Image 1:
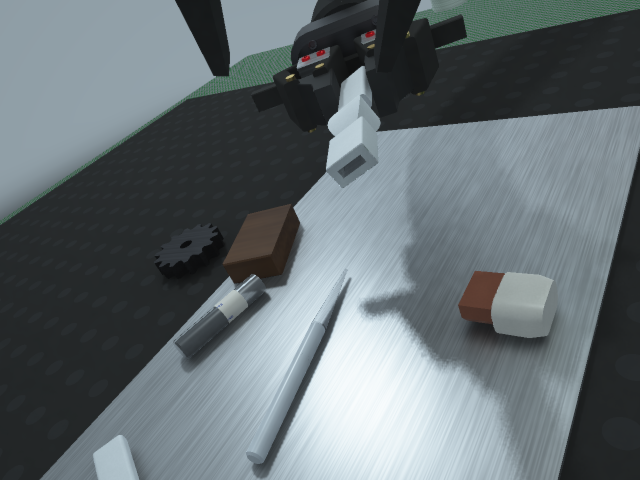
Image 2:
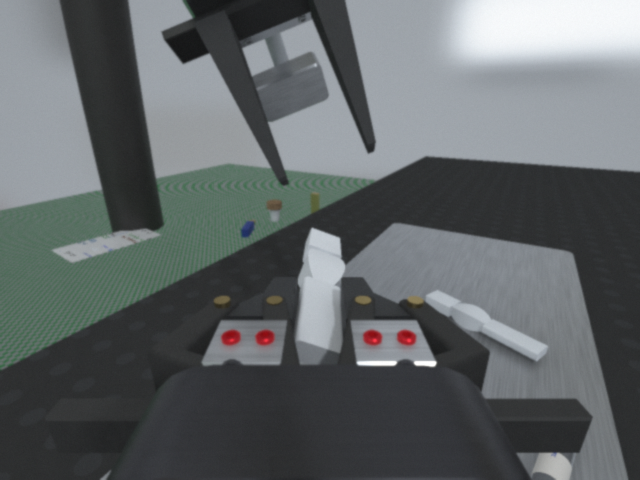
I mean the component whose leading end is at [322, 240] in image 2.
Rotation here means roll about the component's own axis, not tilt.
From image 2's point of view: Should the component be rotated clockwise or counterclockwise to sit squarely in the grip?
Counterclockwise
